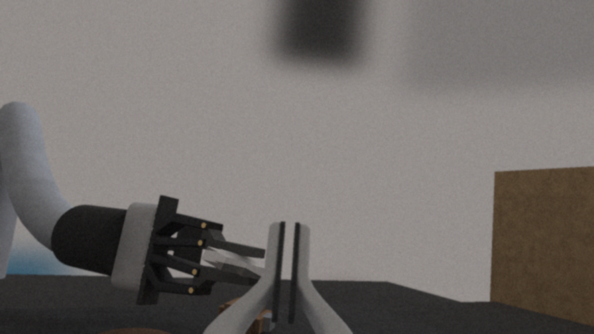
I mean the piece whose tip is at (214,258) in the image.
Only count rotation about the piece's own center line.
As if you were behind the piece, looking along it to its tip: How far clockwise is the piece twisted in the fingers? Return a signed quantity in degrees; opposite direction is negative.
-15

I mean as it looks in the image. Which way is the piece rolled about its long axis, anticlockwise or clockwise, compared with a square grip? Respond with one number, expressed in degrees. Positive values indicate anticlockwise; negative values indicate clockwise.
-15
